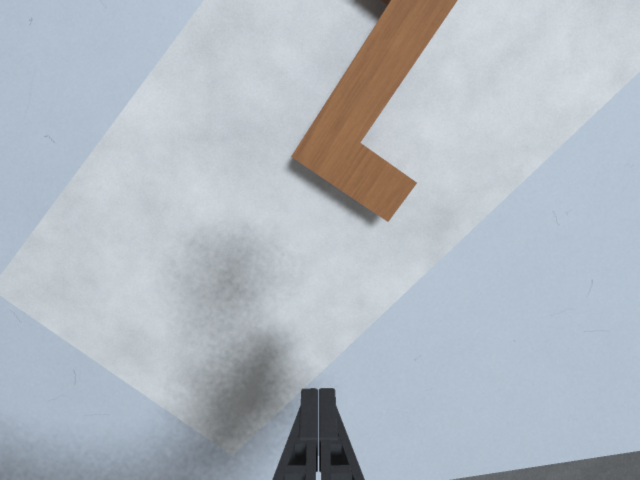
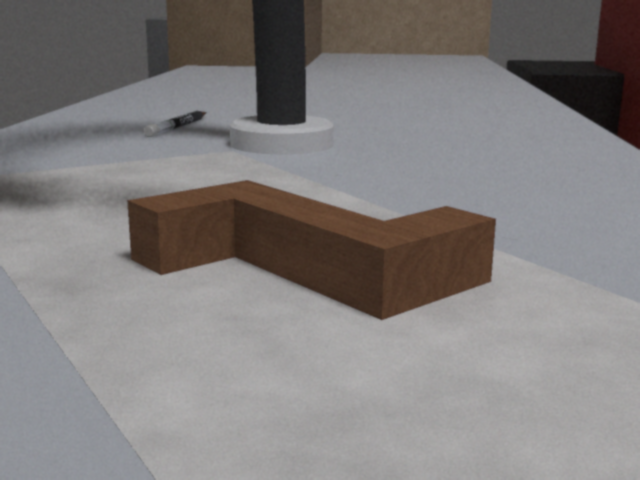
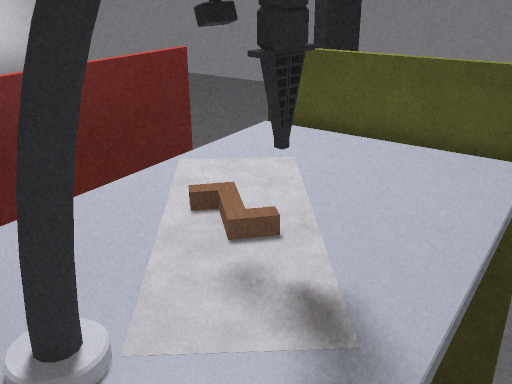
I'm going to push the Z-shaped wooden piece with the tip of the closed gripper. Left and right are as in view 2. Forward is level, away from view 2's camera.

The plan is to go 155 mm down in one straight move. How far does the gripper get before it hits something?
About 143 mm
